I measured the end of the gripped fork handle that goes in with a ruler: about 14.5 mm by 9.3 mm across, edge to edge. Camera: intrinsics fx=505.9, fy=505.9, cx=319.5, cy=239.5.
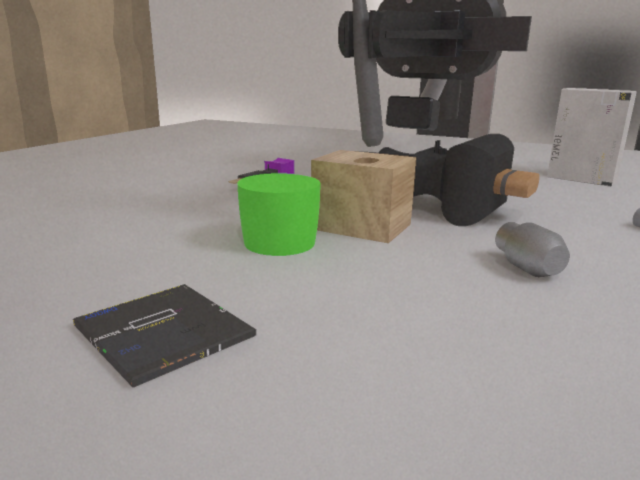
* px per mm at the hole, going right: 1.8

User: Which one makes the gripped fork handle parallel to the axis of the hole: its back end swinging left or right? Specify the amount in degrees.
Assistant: 9° right

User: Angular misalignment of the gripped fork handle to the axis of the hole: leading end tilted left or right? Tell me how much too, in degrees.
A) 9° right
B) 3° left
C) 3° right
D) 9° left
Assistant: A

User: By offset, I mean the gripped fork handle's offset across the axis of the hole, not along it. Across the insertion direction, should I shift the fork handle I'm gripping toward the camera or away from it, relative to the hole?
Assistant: I should shift it away from the camera.

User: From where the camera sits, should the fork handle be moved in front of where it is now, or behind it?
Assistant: behind
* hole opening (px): [366, 160]
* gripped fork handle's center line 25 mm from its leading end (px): [368, 96]

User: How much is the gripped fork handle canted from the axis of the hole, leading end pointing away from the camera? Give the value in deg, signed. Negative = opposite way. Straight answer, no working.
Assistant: -5

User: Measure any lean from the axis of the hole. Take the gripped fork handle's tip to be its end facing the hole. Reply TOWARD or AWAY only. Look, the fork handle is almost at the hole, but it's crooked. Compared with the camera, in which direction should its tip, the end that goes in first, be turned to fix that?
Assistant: AWAY

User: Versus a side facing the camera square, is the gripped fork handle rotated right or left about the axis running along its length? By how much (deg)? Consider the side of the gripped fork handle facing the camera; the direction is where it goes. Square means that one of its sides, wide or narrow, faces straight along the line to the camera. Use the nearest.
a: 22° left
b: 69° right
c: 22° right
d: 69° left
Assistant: a
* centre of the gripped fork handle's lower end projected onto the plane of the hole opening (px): [372, 165]

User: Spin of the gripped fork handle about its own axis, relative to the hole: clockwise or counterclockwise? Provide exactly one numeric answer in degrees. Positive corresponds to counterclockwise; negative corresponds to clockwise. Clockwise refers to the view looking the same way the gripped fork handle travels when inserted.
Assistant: 1
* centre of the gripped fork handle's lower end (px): [373, 145]

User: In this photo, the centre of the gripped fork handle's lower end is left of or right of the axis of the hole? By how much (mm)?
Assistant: 4 mm right

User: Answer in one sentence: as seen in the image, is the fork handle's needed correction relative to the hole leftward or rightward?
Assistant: Its needed correction is leftward.
